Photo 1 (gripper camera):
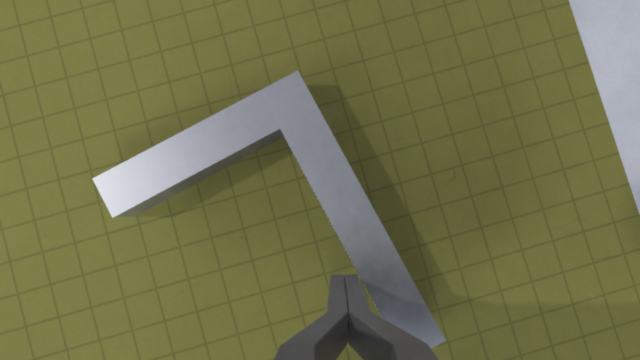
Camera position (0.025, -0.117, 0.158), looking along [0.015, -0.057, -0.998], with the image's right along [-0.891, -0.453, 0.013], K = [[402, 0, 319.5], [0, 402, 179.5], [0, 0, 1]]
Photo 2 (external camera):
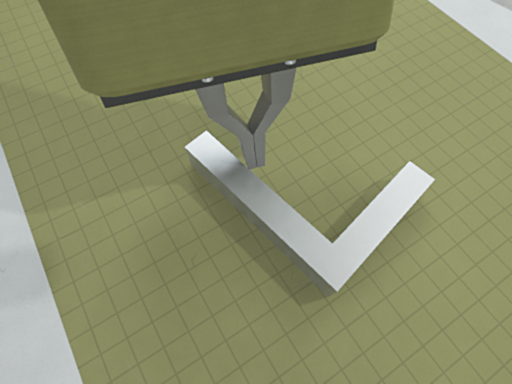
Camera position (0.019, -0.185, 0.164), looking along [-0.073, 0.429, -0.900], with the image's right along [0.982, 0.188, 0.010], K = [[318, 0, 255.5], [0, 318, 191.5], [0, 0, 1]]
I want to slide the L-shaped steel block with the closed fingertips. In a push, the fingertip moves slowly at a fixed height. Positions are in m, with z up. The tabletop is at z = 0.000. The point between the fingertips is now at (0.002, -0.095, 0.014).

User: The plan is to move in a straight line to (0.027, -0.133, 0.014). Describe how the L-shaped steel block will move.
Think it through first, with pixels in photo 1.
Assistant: The push goes from (343, 289) to (329, 162).
In photo 1, it goes mostly up.
The center of mass is at (290, 191).
The push's line passes right of the center of mass.
Pushing up, right of the center of mass, turns it counterclockwise.
Answer: It slides, and turns counterclockwise by about 20° (seen from above).

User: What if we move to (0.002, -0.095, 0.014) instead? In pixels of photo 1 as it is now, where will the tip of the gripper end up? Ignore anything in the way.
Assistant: (343, 289)

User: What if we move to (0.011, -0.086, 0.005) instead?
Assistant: (311, 295)

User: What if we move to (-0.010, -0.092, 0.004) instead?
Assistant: (368, 306)
